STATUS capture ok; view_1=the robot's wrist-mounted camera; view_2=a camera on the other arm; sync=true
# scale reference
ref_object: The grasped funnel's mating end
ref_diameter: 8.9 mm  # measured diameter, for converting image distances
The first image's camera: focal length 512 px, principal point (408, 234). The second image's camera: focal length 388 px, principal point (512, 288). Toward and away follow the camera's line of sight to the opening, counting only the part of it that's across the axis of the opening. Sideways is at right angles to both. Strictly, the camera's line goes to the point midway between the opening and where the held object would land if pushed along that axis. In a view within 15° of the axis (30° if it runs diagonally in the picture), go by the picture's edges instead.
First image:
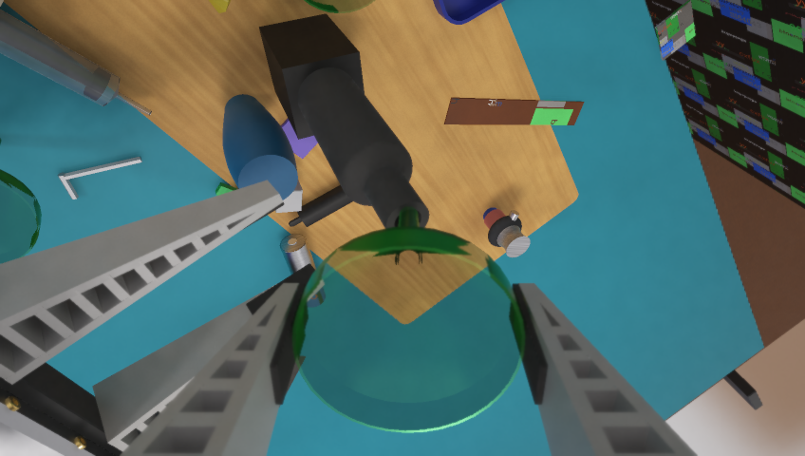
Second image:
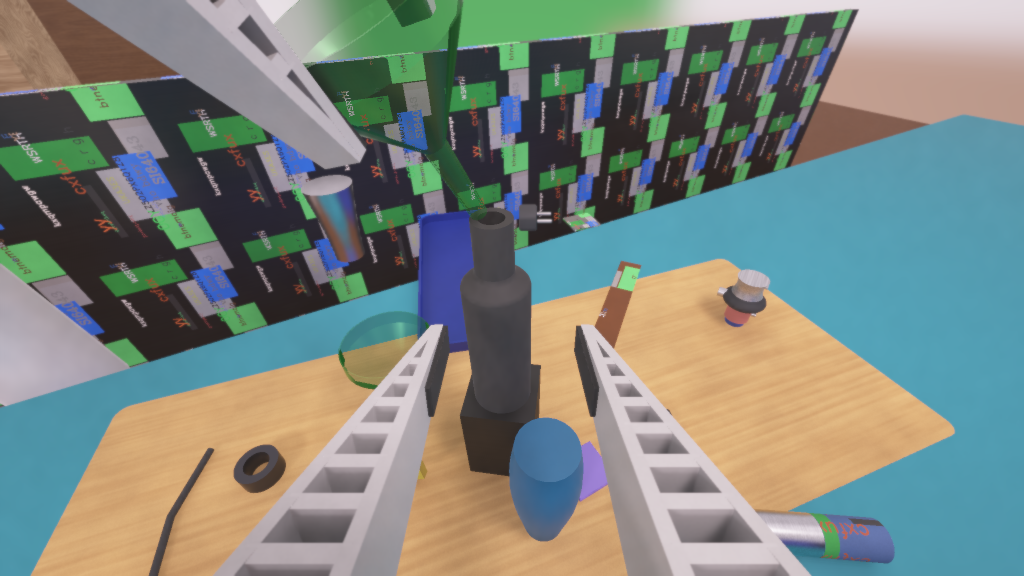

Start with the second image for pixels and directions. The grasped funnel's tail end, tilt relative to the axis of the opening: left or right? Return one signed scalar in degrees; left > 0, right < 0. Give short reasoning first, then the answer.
Tip at (479, 213)
50 mm back along its center line: (409, 107)
If it were straight, that would be at (467, 75)
The difference has a component of 57.7 px left
At about 3.21 px/mm, that's 57.7 / 3.21 = 18.0 mm
Its tail end leans asin(18.0 / 50) = 21° that way, so its tip points right
Final answer: 21
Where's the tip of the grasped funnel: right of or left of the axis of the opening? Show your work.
Tip at (479, 213), opening at (491, 218)
Gap along the axis ≈ 2.0 mm
Pushed straight in, it lands at (479, 217)
Its miss has a component of 11.8 px left
Scale that way ≈ 2.45 px/mm
Offset = 11.8 / 2.45 = 4.8 mm
Final answer: left
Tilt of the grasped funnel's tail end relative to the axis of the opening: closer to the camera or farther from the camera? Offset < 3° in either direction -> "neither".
closer
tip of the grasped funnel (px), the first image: (408, 214)
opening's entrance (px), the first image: (408, 221)
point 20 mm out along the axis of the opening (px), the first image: (429, 253)
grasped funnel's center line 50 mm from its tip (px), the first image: (408, 284)
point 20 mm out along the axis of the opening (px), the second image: (488, 170)
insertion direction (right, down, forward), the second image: [0.03, 0.78, 0.63]
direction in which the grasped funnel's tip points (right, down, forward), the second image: [0.36, 0.49, 0.80]
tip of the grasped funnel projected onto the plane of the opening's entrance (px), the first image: (406, 211)
